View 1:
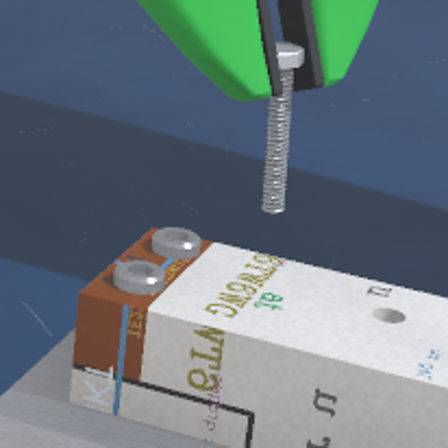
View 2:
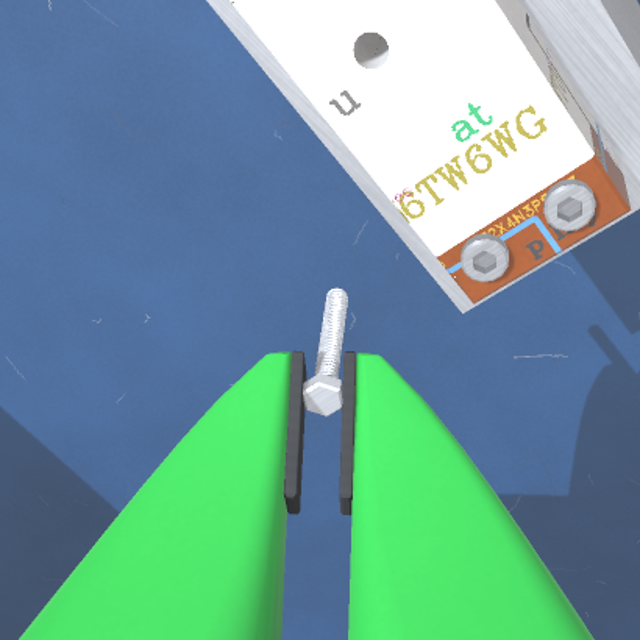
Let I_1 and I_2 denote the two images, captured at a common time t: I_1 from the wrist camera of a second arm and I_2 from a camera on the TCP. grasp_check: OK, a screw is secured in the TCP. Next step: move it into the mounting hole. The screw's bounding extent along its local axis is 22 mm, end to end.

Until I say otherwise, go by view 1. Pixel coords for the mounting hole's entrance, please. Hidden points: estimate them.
(388, 315)
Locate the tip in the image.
(272, 209)
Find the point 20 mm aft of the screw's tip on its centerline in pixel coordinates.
(283, 64)
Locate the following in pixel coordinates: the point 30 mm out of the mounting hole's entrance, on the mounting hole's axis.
(430, 72)
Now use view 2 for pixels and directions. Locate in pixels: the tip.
(337, 296)
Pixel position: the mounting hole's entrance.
(371, 50)
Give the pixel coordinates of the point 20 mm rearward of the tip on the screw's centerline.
(324, 389)
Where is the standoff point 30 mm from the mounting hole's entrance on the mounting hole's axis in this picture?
(335, 162)
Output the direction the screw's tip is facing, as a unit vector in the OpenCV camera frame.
[0.06, -0.69, 0.72]
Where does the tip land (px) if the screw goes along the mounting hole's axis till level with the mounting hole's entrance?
(337, 295)
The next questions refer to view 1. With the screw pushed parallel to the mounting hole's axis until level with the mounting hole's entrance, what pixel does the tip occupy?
(272, 211)
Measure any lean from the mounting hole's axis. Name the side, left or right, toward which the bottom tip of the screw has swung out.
right
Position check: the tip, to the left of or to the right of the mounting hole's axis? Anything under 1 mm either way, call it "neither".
Left
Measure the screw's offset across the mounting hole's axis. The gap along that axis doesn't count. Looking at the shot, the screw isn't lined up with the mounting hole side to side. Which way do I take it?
Right
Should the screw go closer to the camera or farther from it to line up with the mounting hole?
Closer
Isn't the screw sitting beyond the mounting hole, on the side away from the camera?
Yes
